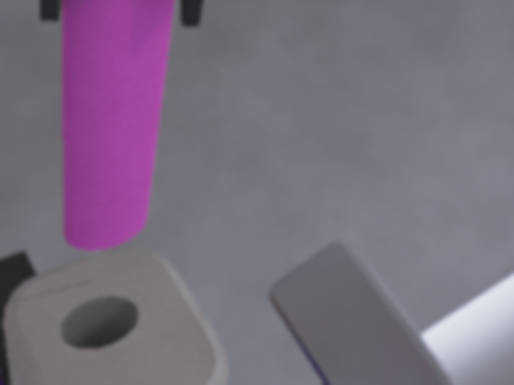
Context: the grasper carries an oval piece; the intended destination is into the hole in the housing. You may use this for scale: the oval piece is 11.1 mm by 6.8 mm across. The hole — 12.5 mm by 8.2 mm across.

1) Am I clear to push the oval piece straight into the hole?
Yes. It's lined up and straight, so slide it straight in.
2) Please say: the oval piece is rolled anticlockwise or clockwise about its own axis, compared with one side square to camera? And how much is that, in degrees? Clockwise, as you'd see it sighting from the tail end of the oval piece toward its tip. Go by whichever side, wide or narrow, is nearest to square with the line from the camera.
Anticlockwise, 28°
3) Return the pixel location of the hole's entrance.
(100, 322)
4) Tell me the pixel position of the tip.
(105, 227)
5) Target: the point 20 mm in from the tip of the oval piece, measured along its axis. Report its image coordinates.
(111, 119)
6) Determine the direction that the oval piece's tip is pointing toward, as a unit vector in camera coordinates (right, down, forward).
[-0.04, 0.56, 0.83]
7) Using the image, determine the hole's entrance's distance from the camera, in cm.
13.0 cm
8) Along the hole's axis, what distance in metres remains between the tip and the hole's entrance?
0.0242 m
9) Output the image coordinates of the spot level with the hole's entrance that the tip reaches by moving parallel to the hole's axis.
(100, 322)
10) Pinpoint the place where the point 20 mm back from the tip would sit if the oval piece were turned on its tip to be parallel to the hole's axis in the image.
(111, 118)
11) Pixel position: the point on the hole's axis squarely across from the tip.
(105, 227)
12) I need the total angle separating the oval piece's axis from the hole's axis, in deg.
0°
